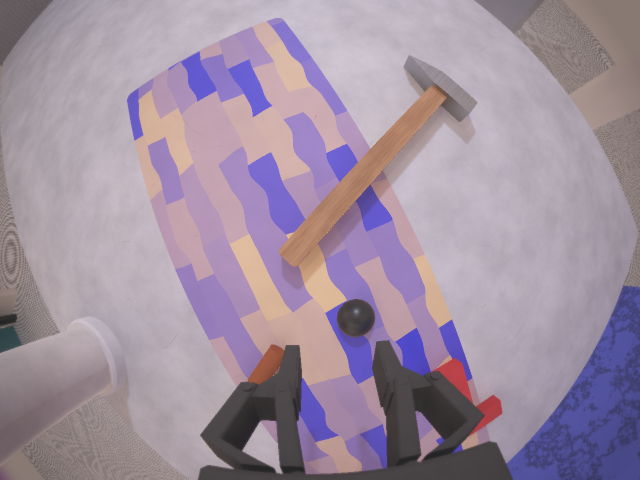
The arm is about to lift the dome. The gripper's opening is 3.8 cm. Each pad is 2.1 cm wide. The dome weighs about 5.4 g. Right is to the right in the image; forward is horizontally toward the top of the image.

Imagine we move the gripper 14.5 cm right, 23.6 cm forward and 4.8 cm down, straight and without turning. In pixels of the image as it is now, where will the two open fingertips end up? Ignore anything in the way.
(460, 61) and (490, 69)

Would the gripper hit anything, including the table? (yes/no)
no

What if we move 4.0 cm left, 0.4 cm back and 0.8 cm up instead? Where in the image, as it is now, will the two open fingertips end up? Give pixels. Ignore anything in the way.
(223, 366) and (296, 369)

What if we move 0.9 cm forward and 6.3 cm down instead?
(305, 315) and (356, 313)
